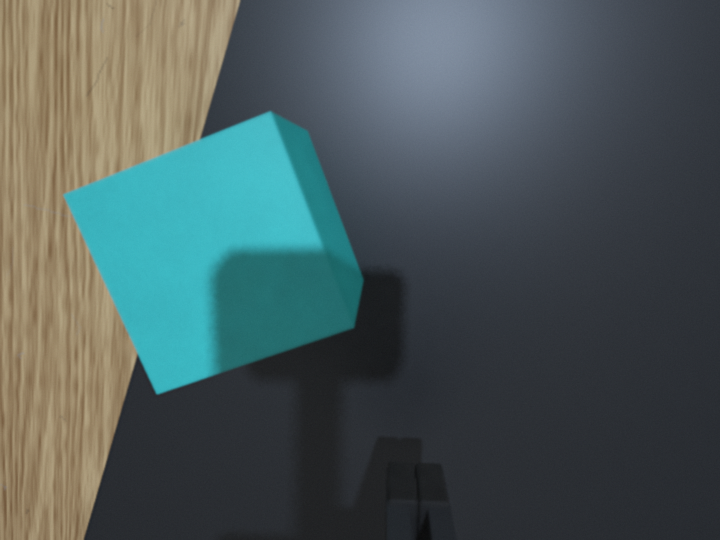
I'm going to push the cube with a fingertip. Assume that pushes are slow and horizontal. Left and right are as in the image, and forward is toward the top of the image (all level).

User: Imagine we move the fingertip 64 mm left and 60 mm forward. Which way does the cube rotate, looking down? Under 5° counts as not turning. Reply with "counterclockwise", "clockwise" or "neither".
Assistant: clockwise

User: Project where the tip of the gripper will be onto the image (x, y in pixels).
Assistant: [172, 282]

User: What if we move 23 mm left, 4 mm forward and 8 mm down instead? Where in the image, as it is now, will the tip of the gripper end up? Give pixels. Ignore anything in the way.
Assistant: [333, 463]

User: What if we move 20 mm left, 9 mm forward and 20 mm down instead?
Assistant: [347, 429]
